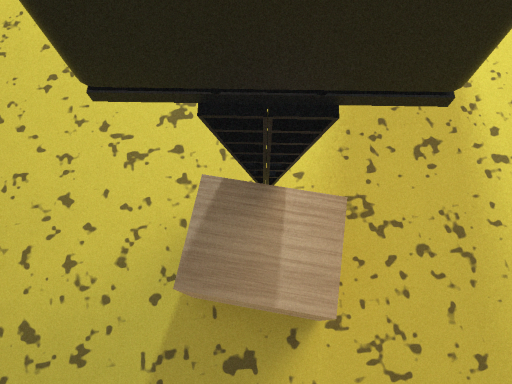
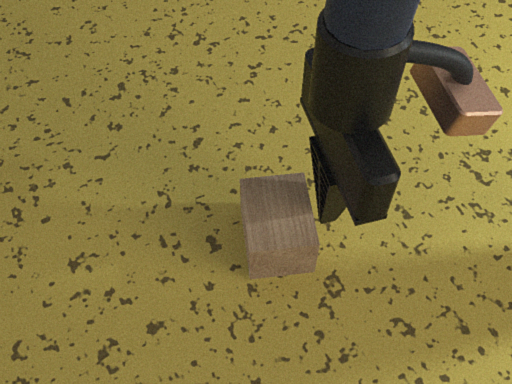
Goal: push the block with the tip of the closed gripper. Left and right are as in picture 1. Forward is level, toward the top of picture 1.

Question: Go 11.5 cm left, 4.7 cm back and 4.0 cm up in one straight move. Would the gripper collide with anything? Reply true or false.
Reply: true
